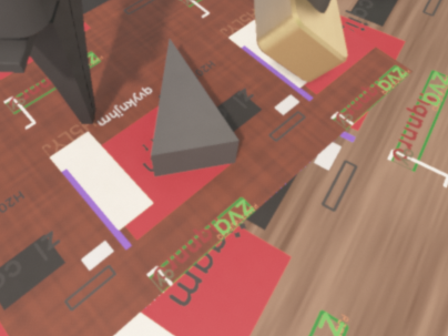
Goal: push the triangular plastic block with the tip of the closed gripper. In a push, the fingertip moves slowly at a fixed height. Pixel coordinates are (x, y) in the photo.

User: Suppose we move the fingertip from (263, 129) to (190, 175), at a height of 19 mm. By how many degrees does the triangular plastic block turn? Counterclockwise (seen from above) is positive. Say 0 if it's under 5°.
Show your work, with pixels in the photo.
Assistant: In the photo, it goes mostly left.
The center of mass is at (186, 119). Projected to the push's height, it's at (185, 115).
The push's line passes below the center of mass.
Pushing left, below the center of mass, turns it clockwise.
Answer: -40
